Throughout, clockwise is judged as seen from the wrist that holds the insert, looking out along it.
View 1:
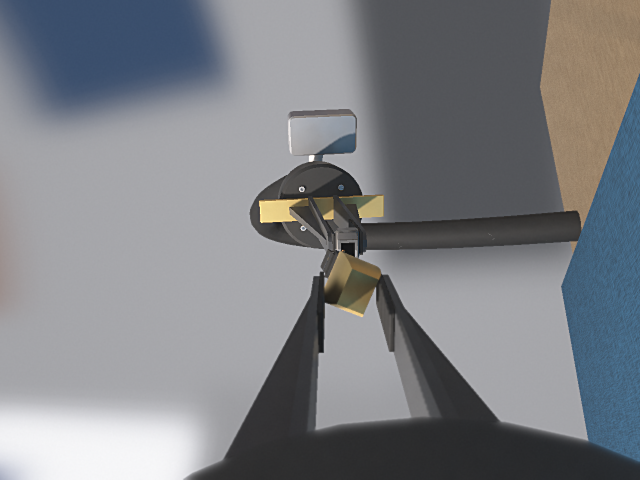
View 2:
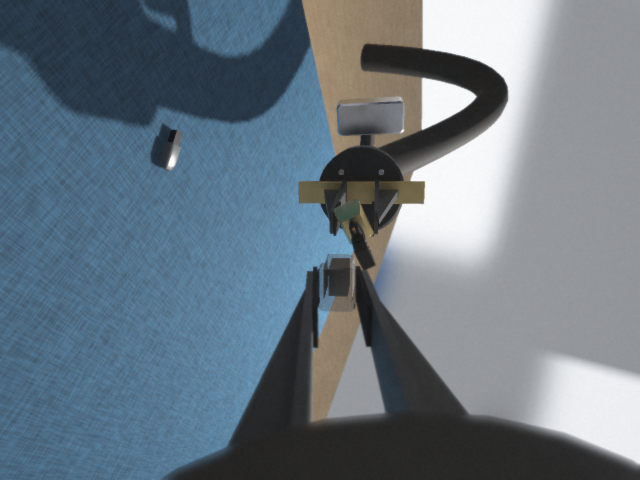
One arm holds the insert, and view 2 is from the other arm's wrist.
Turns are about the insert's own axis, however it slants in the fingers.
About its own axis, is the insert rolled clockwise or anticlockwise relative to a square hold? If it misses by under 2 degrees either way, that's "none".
clockwise
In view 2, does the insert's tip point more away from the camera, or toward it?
toward
